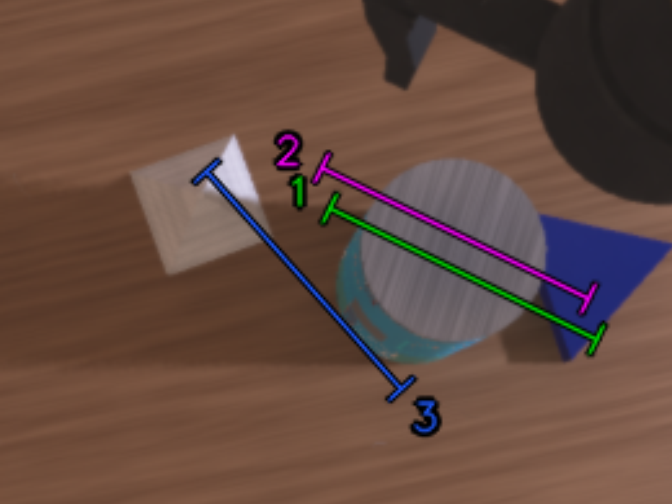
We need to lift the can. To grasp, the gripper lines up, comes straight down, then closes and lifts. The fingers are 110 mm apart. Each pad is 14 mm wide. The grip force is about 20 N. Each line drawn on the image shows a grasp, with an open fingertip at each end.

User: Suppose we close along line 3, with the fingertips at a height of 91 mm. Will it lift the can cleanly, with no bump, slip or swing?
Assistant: No
